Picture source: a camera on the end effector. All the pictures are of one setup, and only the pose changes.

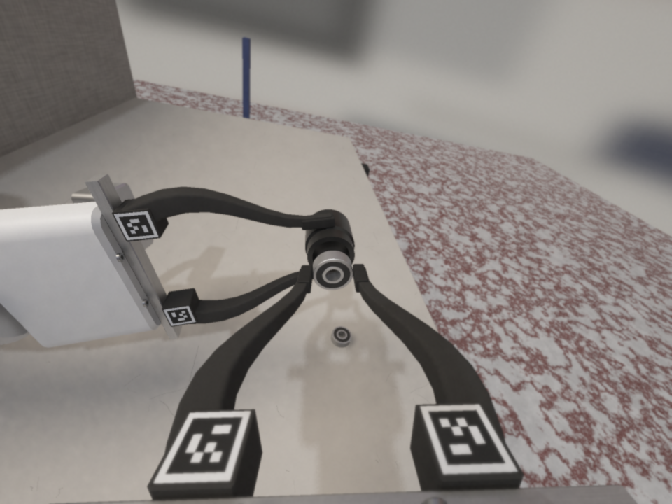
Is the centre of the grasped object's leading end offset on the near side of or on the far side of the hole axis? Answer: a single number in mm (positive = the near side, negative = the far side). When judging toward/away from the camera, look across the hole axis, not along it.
+0.2
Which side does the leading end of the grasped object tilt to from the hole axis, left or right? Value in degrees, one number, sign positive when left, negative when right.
0
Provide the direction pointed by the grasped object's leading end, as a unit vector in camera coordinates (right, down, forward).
[-0.08, -0.56, 0.82]
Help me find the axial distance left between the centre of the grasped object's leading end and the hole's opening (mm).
10.3 mm

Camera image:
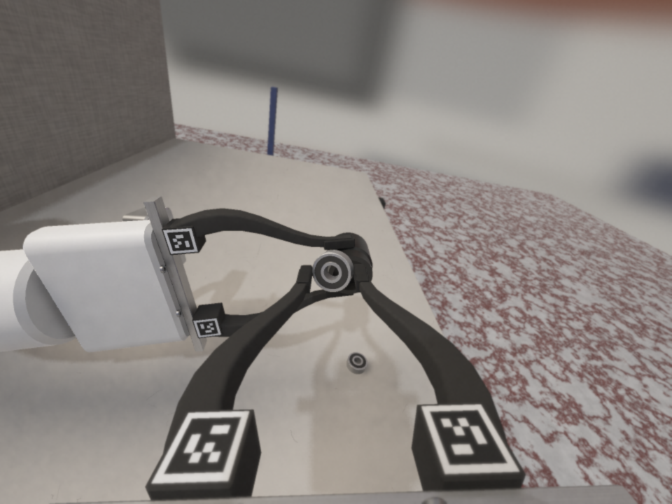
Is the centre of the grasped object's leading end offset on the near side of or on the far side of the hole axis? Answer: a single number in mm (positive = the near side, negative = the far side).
+14.9
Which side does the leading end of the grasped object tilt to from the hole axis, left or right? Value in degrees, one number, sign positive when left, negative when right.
-12
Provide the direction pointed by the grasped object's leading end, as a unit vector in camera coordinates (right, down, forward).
[0.22, -0.20, 0.96]
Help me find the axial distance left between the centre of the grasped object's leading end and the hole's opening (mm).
14.1 mm

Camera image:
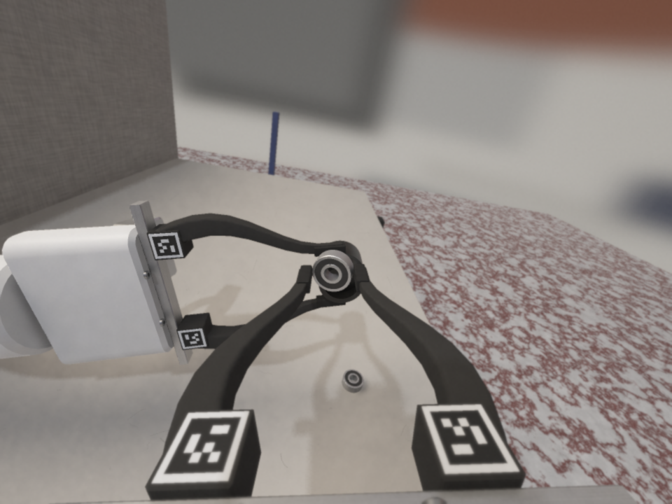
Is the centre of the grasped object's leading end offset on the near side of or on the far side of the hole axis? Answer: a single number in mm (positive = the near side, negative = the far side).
+16.0
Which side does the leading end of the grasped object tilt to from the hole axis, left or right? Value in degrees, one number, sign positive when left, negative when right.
-14
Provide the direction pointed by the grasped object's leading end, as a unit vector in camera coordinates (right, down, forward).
[0.22, -0.40, 0.89]
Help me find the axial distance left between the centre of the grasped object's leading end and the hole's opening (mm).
8.0 mm

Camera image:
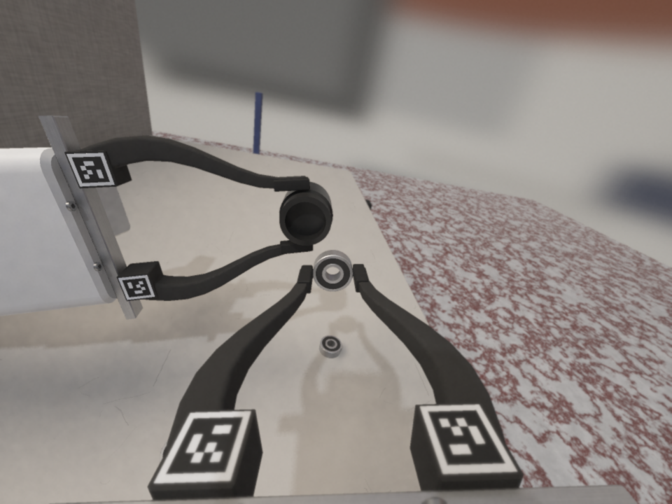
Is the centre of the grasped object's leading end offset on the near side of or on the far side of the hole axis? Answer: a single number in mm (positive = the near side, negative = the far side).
-27.1
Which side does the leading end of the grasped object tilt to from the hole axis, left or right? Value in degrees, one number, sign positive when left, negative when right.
-2
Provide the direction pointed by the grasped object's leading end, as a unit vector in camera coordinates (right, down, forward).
[-0.02, -0.37, 0.93]
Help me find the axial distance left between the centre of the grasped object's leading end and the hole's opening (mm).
7.4 mm

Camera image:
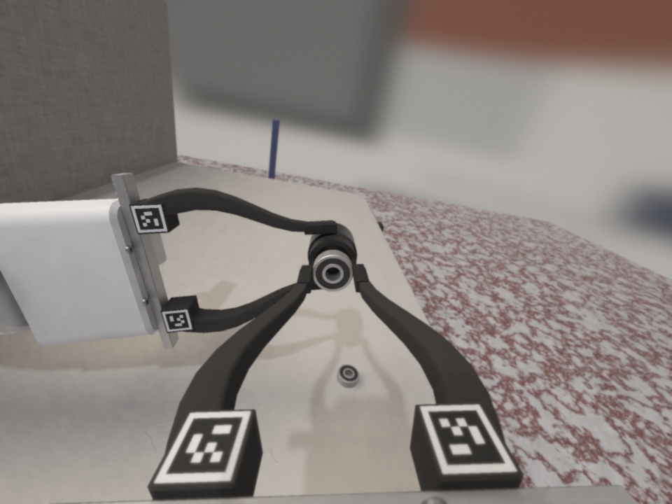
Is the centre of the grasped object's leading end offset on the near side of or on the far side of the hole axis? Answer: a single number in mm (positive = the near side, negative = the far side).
0.0
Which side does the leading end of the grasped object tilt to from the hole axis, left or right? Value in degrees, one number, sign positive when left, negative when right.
0
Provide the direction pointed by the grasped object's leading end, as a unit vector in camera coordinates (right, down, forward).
[-0.02, -0.37, 0.93]
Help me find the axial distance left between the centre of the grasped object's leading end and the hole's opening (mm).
8.0 mm

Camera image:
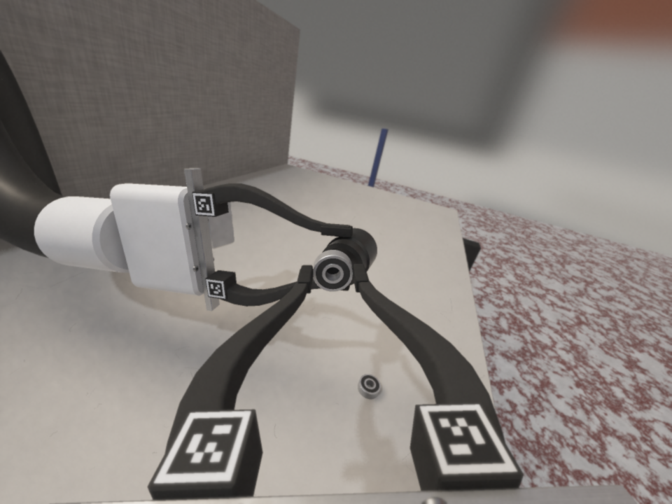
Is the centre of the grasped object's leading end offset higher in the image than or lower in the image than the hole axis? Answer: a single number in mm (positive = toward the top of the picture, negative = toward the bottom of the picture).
+4.0
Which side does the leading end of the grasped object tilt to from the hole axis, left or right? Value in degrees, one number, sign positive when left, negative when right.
+22
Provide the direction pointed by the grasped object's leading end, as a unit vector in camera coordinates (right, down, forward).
[-0.02, -0.37, 0.93]
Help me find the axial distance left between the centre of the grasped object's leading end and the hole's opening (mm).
15.1 mm

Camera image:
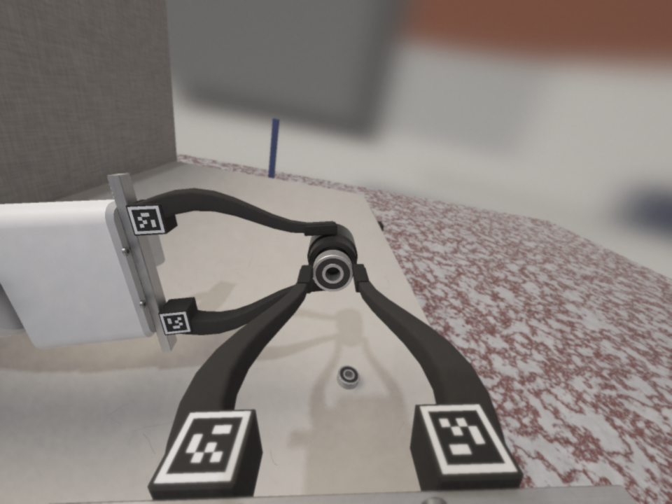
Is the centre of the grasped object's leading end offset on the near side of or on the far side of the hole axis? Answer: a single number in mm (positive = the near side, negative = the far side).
0.0
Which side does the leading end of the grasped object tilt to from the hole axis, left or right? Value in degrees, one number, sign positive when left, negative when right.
0
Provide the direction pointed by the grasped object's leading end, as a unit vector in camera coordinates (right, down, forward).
[-0.02, -0.37, 0.93]
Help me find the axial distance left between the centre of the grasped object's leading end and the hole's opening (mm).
5.4 mm
